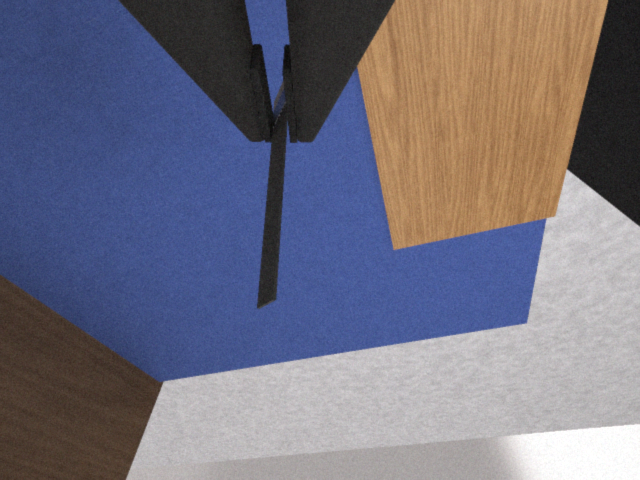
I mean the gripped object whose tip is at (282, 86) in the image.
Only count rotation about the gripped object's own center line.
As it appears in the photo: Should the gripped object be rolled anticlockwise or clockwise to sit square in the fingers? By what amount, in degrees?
anticlockwise, 25°
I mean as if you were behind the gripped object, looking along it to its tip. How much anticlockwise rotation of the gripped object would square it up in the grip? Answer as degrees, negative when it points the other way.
25
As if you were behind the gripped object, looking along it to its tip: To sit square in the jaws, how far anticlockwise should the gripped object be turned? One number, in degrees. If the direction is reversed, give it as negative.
25
